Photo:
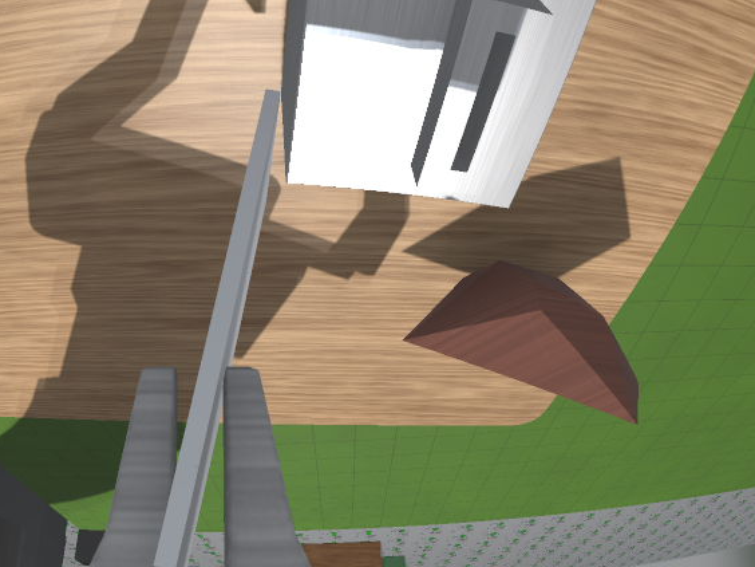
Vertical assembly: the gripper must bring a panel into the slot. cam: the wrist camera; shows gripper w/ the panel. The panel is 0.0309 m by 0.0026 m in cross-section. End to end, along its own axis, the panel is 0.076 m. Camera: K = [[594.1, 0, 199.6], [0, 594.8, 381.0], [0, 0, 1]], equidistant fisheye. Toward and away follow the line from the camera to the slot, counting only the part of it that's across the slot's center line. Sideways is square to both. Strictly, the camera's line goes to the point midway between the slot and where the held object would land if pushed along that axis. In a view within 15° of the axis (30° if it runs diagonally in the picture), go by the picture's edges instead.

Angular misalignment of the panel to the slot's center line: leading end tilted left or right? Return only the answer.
right
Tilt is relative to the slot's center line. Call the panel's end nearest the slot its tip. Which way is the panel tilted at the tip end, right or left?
Right
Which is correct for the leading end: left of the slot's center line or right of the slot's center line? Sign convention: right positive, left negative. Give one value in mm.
-42
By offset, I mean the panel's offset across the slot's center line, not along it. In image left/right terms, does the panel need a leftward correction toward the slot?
No
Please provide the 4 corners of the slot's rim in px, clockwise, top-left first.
(496, 31), (515, 35), (467, 172), (450, 169)
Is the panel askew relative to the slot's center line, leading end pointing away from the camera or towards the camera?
towards
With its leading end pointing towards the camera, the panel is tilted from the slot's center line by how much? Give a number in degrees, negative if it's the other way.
7
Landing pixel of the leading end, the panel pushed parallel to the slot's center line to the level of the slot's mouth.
(266, 139)
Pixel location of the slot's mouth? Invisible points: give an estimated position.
(481, 106)
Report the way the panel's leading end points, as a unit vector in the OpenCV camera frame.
[0.21, -0.92, 0.34]
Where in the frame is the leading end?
(266, 149)
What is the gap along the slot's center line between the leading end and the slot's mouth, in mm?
3 mm
